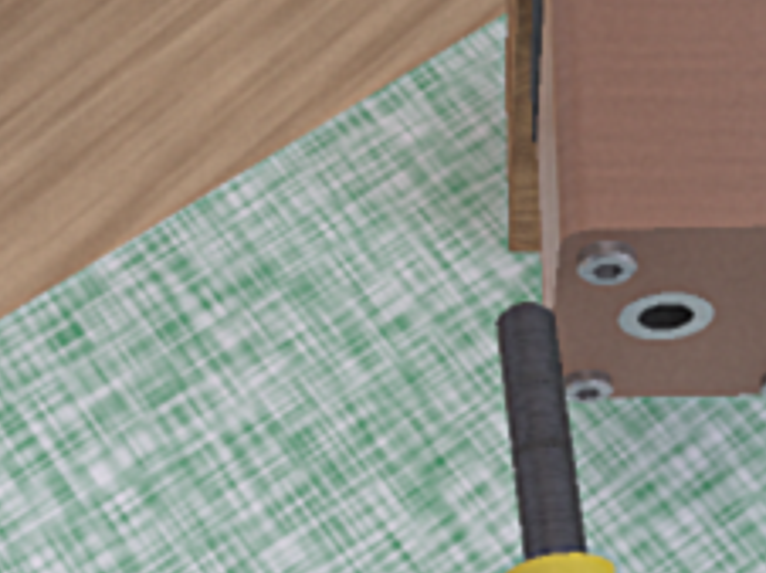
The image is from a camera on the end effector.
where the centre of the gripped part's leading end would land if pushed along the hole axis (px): x=522, y=224
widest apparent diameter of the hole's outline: 57 px
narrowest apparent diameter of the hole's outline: 27 px
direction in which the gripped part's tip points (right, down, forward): [-0.09, -0.92, 0.37]
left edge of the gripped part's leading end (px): x=503, y=316
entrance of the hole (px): x=665, y=316
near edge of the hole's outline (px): x=666, y=302
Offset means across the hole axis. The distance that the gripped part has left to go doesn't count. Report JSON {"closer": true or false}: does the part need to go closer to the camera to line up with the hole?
{"closer": false}
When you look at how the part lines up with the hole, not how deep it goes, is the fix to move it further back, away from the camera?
Yes
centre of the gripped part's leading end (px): x=524, y=313
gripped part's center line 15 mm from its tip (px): x=540, y=439
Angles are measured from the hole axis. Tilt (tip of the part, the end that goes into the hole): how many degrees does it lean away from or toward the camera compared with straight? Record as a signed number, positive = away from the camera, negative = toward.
3°
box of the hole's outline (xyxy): [637, 302, 694, 330]
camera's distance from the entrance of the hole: 17.1 cm
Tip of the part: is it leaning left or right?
Left.
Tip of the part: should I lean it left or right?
Right.
